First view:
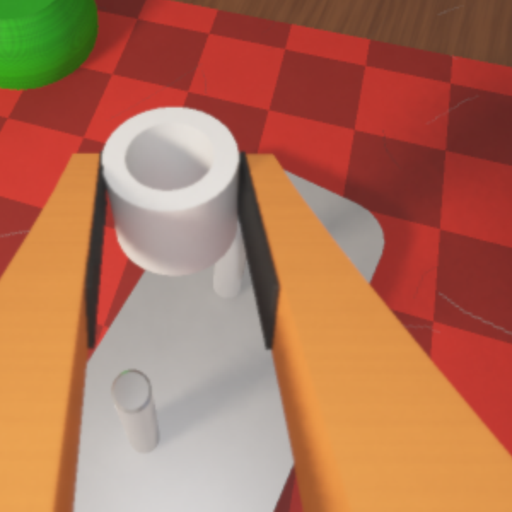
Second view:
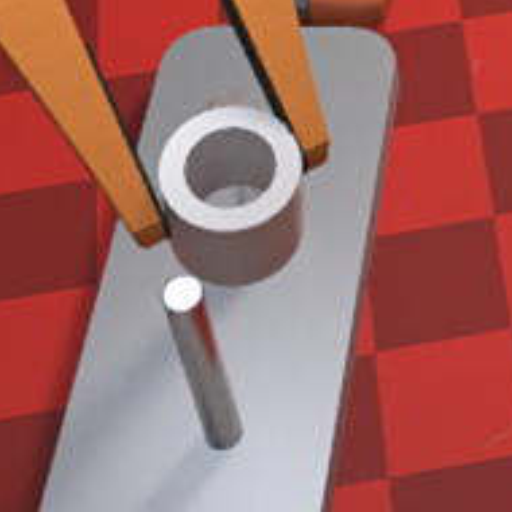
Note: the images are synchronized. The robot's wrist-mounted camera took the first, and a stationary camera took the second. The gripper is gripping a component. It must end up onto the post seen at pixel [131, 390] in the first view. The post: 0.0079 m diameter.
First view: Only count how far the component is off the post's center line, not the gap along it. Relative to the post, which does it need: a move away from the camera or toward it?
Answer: toward

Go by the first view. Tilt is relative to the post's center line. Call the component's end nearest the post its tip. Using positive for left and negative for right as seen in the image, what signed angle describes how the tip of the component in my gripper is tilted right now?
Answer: -1.7°

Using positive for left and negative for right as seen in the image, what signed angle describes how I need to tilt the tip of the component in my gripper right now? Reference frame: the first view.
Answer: 1.7°

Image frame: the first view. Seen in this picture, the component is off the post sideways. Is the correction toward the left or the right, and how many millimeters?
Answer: Toward the left, 12.6 mm

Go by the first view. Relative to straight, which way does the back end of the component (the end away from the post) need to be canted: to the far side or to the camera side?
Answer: Camera side

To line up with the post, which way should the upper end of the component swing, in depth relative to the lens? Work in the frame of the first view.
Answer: Toward the lens

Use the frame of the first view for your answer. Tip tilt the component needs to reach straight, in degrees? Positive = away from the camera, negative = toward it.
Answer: +9.8°
